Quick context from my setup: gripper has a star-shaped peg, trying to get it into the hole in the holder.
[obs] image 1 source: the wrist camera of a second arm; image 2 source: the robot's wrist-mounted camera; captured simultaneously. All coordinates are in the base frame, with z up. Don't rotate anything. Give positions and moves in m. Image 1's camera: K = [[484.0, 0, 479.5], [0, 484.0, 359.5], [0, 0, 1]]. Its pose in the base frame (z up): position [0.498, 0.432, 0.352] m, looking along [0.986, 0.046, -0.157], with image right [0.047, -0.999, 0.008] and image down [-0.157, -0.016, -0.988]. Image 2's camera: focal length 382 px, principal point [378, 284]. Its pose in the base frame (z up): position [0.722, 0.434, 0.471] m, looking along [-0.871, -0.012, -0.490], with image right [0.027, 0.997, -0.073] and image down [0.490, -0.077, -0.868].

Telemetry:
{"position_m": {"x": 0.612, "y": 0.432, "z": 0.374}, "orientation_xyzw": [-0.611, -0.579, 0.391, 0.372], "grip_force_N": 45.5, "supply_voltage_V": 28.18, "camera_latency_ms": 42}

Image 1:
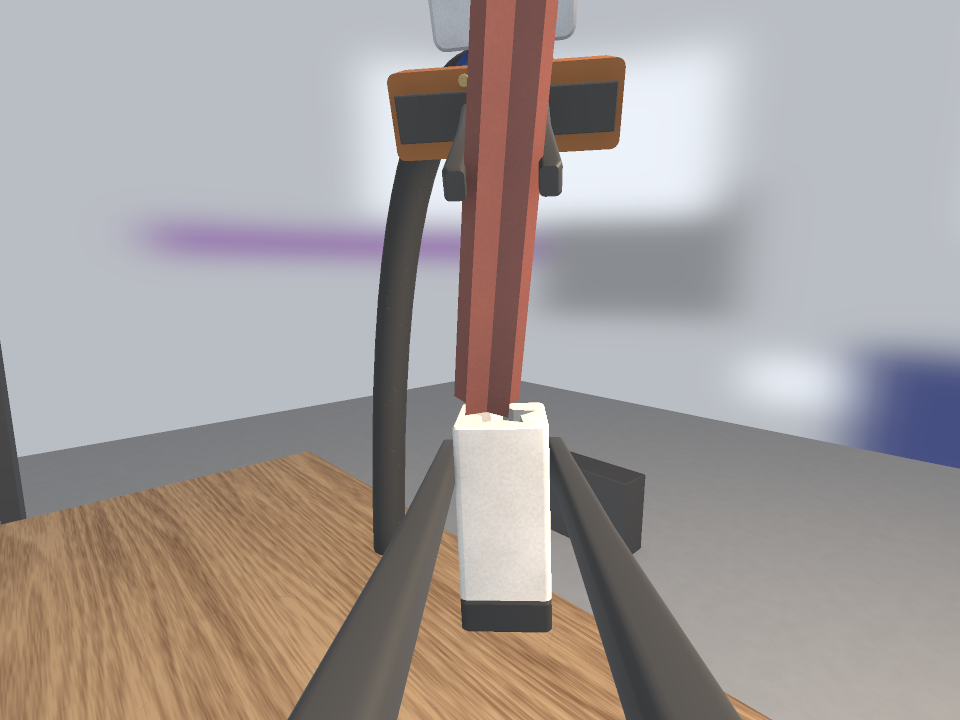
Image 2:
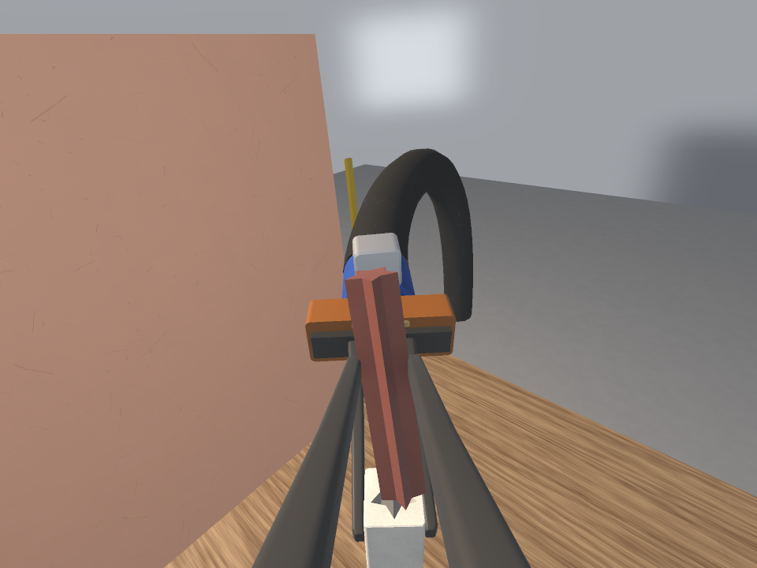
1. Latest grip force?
45.5 N
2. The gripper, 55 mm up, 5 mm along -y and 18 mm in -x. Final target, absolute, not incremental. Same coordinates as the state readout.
{"x": 0.594, "y": 0.427, "z": 0.429}
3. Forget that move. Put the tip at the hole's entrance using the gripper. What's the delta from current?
{"x": 0.000, "y": -0.004, "z": -0.003}
